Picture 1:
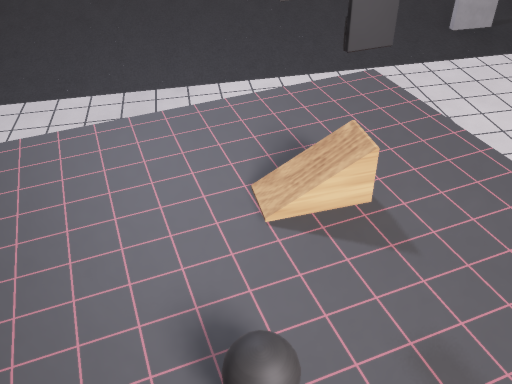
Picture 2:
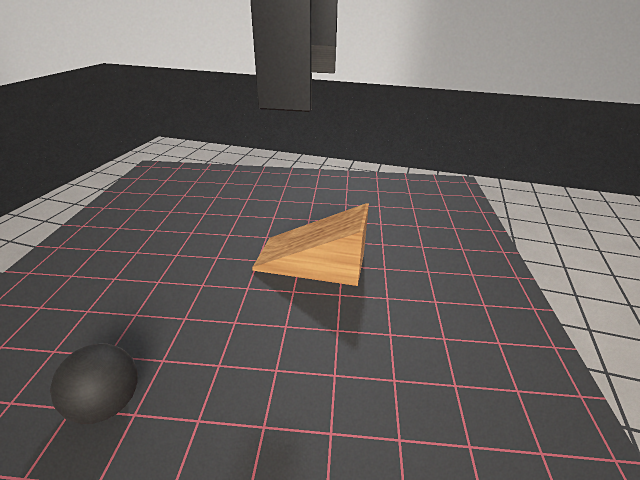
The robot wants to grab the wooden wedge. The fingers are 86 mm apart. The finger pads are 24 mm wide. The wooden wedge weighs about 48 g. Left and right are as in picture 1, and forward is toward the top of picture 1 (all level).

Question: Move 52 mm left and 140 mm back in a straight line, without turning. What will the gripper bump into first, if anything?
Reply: Nothing
